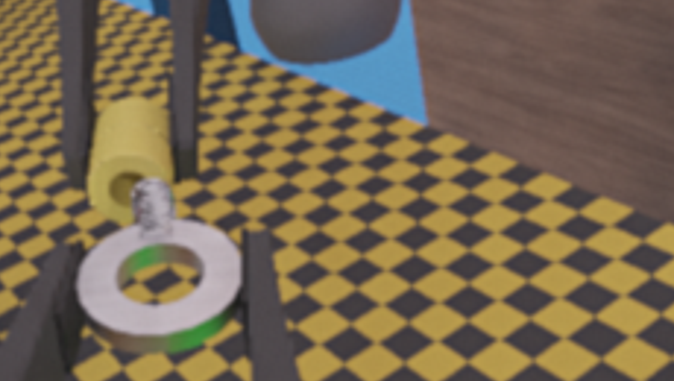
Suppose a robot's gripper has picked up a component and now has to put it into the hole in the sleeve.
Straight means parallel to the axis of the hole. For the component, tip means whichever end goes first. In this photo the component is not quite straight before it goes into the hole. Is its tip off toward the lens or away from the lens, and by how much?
Toward the lens, 5.5°
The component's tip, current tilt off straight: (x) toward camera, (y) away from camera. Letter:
x
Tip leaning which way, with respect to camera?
Toward the camera.
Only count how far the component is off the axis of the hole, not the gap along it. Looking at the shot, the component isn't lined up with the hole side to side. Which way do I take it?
Left
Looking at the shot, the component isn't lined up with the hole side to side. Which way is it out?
Right
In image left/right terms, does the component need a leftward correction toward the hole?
Yes
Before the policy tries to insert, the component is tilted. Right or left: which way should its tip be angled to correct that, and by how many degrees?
Right, 5.2 degrees
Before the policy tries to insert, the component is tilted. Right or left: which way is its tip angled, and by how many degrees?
Left, 5.2 degrees
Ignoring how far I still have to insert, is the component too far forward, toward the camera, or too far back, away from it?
It's too far forward.
